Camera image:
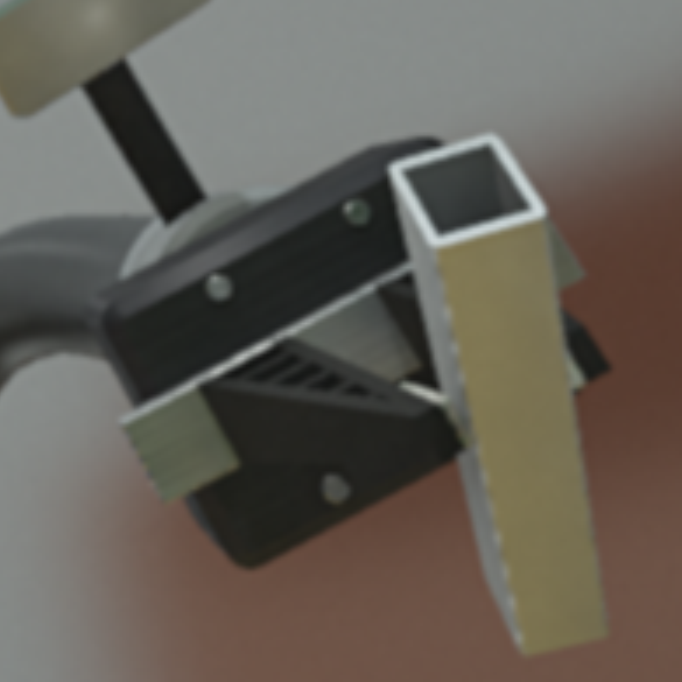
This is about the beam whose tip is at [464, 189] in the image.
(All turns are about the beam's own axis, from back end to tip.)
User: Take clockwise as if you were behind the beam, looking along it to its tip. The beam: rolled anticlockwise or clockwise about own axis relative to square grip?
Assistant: anticlockwise
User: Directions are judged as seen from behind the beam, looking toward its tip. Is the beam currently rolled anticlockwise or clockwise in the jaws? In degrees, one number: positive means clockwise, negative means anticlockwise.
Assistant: -14.0
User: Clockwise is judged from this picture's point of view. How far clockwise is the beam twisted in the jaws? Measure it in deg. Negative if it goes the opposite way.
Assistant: +14.0
